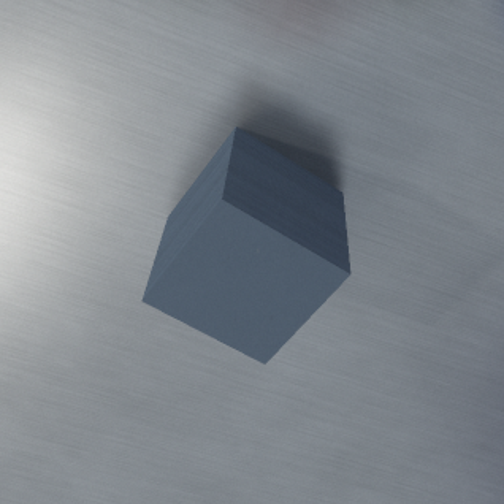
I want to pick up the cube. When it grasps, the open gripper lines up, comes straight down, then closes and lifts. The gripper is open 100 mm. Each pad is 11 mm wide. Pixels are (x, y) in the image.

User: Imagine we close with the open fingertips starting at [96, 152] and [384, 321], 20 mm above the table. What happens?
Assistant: It's held firmly, and lifts cleanly.
